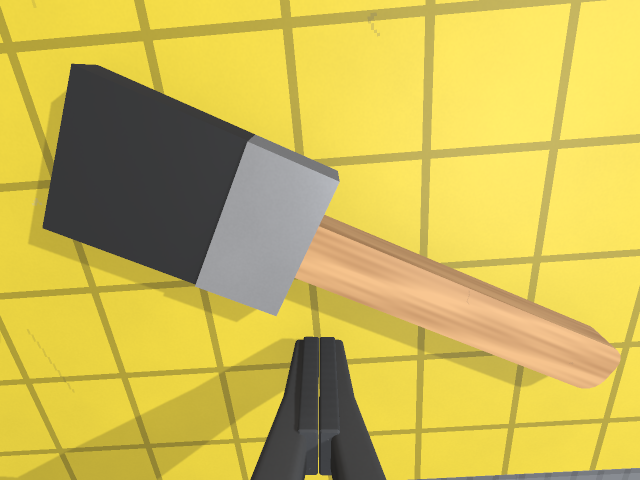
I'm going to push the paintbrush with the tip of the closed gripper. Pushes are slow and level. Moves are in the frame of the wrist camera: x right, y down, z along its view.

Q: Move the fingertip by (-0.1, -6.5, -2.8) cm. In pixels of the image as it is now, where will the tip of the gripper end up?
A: (315, 144)

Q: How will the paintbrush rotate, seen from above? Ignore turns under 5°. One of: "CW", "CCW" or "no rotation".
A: CCW

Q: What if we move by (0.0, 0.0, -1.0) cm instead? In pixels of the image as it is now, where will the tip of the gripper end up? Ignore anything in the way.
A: (319, 364)
